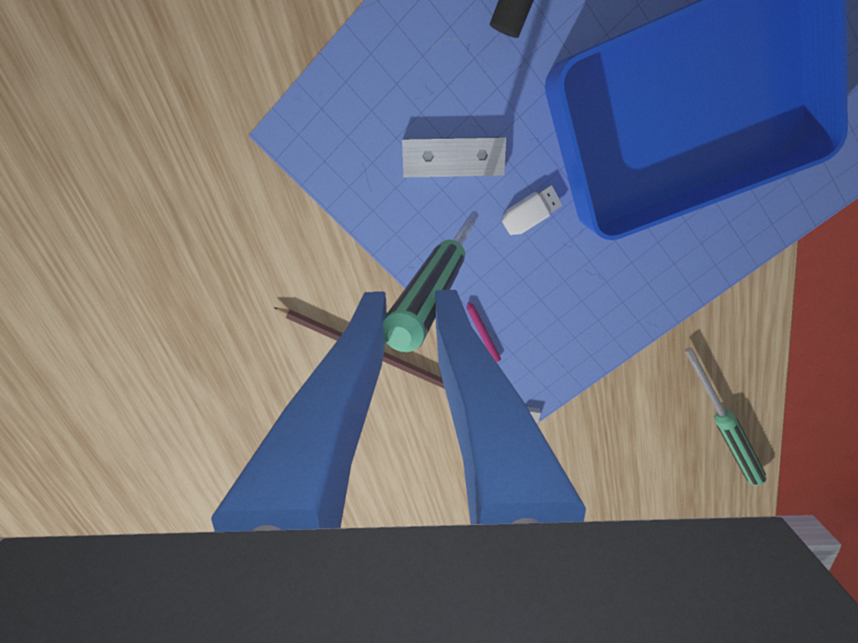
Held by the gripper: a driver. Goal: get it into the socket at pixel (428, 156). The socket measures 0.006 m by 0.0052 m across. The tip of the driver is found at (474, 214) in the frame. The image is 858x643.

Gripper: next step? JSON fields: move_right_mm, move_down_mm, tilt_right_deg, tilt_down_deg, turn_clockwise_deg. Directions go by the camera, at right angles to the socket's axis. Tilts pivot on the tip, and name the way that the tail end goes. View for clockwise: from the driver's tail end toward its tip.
{"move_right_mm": -26.0, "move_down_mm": -30.5, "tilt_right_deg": 15, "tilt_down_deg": -2, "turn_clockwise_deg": 0}
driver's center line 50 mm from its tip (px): (458, 241)

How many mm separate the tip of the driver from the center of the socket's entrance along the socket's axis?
Can't tell exactly when looking along the axis: probably 0 to 21 mm. A side view would help.
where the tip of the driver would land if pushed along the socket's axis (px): (472, 210)
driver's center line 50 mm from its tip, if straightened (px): (486, 237)
